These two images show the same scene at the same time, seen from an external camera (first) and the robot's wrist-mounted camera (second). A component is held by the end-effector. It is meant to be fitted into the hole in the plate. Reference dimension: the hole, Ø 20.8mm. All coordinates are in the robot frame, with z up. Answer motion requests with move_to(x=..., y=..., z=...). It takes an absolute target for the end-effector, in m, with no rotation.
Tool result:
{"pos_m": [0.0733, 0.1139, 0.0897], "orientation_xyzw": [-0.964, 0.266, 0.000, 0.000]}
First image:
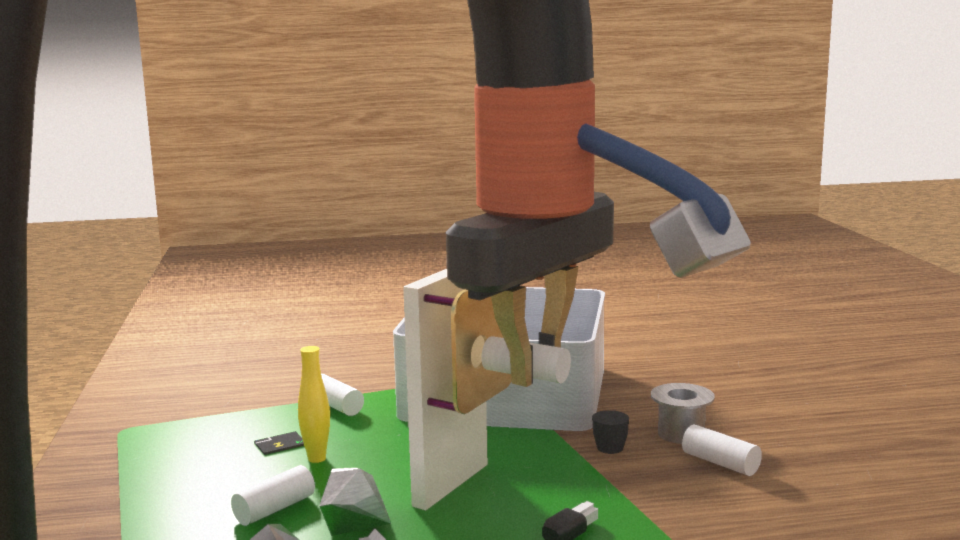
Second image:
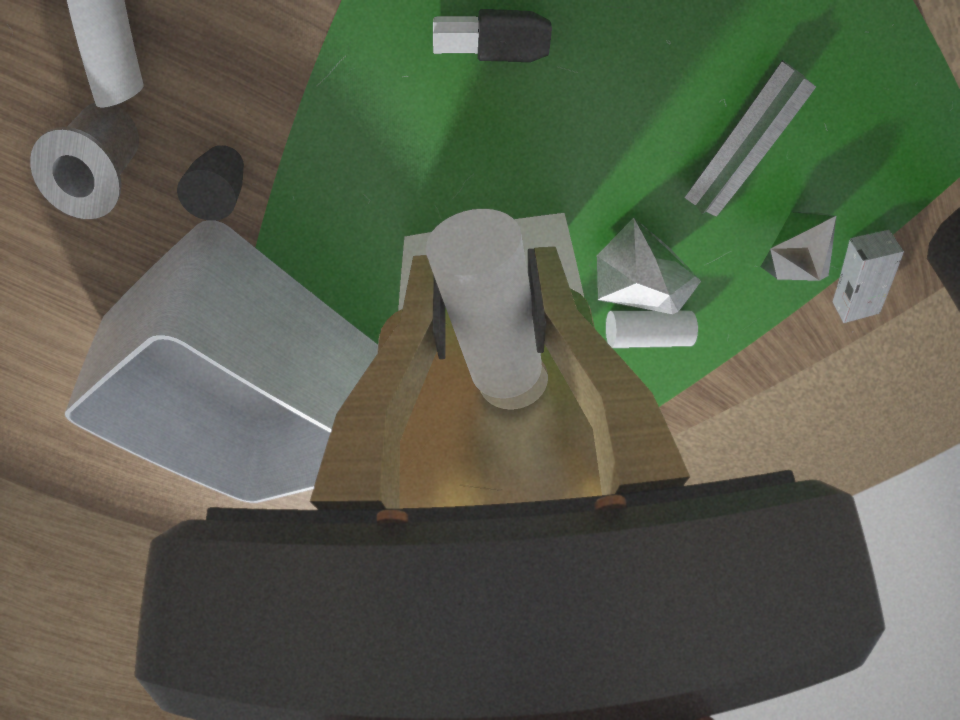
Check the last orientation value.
[-0.964, 0.266, 0.000, 0.000]
